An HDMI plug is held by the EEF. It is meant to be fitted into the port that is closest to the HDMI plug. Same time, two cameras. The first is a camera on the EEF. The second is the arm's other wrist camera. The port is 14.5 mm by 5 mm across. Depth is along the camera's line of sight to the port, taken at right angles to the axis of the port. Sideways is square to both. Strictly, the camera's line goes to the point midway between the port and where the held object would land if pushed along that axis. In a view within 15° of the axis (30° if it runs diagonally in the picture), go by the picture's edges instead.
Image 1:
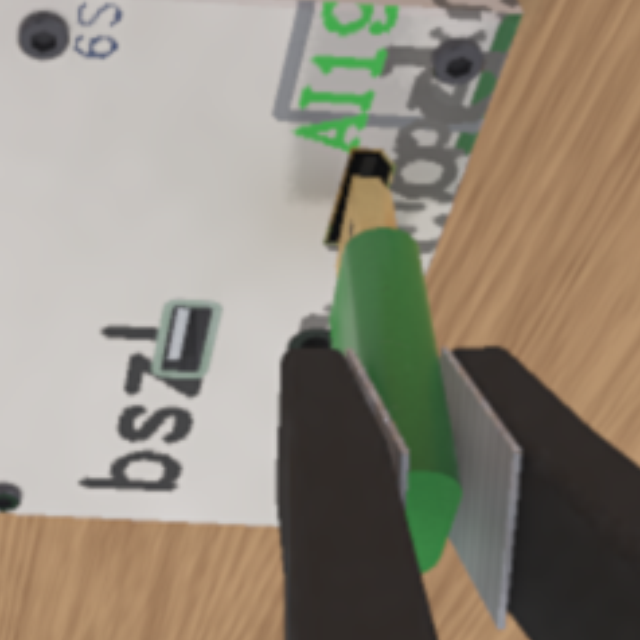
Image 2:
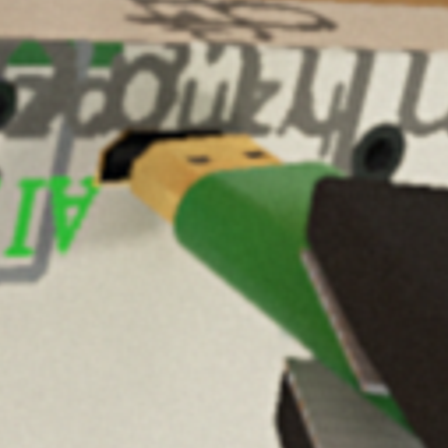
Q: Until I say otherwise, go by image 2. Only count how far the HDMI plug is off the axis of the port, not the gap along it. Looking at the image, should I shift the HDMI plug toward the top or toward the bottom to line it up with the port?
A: Shift it toward the bottom of the image.
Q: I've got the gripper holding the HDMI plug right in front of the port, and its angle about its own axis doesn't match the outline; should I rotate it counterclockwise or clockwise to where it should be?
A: Rotate it 4.4° clockwise.
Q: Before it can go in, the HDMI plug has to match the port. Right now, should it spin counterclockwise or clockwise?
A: clockwise
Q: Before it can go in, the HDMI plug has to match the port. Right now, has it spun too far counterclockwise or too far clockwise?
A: counterclockwise
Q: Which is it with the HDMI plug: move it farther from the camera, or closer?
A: Move it closer to the camera, 1.3 mm.
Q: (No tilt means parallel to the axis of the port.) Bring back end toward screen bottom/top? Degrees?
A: Toward screen top, 2.2°
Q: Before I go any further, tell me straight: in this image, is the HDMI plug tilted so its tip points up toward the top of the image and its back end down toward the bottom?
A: Yes
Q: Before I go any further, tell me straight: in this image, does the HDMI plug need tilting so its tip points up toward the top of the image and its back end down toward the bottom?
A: No
